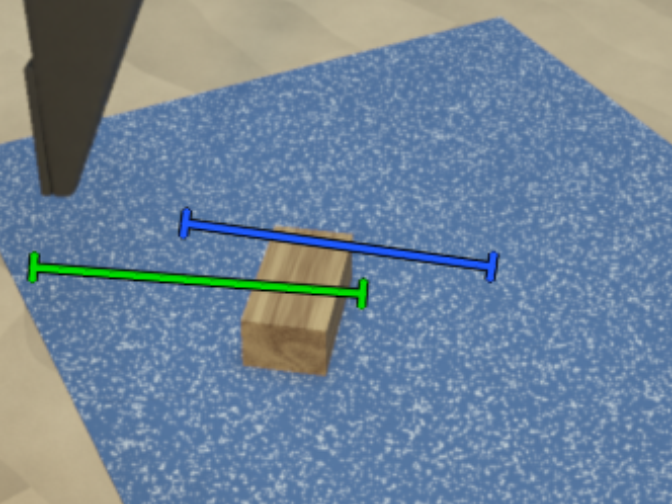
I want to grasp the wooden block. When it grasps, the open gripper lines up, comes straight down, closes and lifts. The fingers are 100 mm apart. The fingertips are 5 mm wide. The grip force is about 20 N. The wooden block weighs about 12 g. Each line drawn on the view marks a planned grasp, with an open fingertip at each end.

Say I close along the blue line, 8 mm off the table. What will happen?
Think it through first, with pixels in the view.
Open fingertips: (185, 223) and (491, 266)
Way in: clear.
Between the pads: nothing. They close 3 mm to the side of it.
Answer: The fingers miss it, and close on air.
